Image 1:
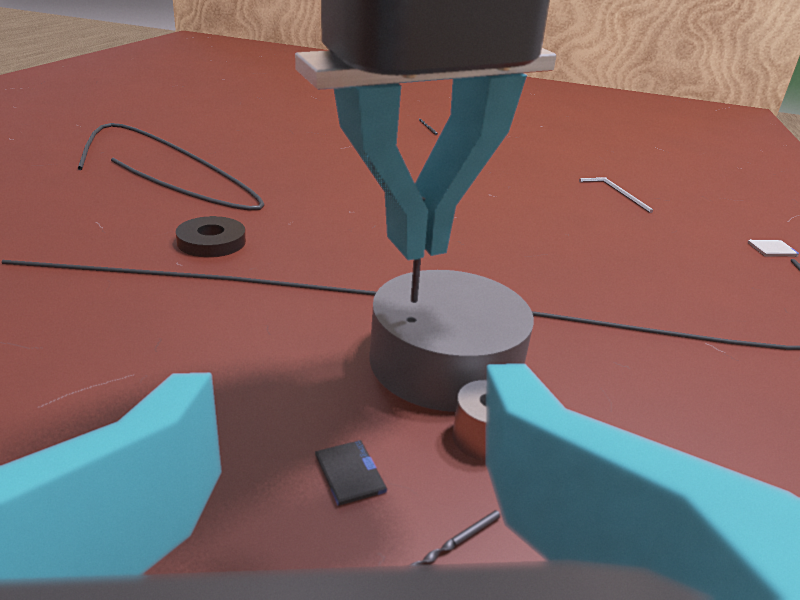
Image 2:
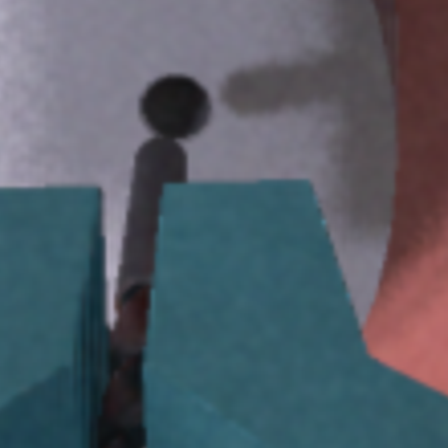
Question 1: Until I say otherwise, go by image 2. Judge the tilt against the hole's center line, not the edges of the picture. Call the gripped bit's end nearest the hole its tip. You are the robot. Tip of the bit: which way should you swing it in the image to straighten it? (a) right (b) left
a

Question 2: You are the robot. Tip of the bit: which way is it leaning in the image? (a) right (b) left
b

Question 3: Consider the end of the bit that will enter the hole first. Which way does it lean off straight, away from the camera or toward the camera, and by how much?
Away from the camera, 3.2°
